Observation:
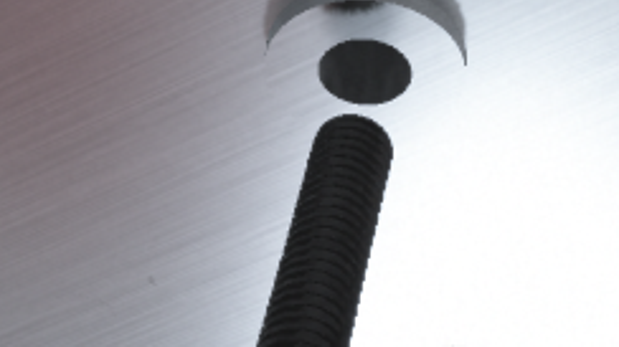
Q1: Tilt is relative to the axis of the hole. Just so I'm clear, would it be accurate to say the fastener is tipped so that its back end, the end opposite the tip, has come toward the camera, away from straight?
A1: Yes
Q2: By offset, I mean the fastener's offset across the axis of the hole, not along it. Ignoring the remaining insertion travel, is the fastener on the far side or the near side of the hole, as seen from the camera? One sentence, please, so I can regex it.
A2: It is on the far side.
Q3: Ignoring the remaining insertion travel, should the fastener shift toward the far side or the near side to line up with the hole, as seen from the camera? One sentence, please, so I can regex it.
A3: It should shift toward the near side.
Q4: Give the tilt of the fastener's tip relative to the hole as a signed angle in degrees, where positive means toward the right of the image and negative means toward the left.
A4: +6°
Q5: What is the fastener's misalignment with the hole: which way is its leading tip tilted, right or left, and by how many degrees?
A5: Right, 6 degrees
